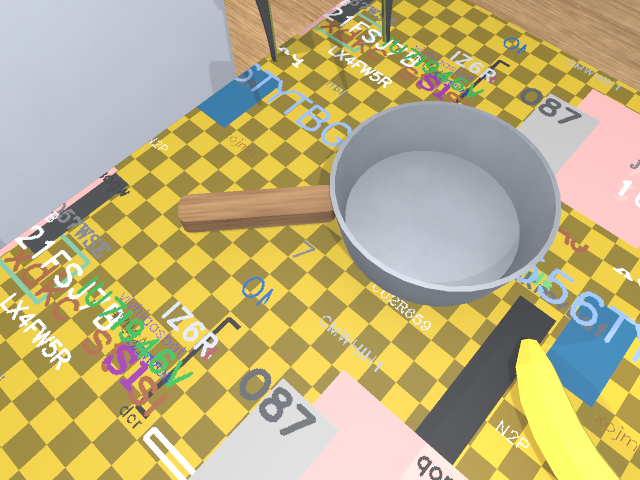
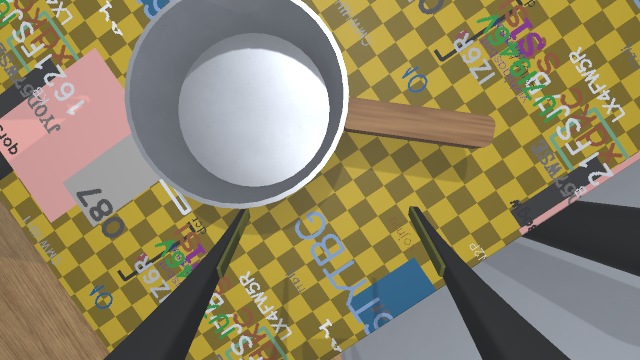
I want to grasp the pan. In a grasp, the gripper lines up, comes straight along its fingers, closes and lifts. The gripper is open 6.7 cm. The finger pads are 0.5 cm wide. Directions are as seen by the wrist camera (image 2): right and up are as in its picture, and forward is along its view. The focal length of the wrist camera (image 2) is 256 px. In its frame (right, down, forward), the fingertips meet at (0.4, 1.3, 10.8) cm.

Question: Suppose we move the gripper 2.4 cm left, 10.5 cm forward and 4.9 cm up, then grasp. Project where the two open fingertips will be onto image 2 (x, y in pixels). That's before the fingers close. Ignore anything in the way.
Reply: (255, 138) and (335, 136)

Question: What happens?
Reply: It swings in the fingers, since they grip too far from its center of mass.
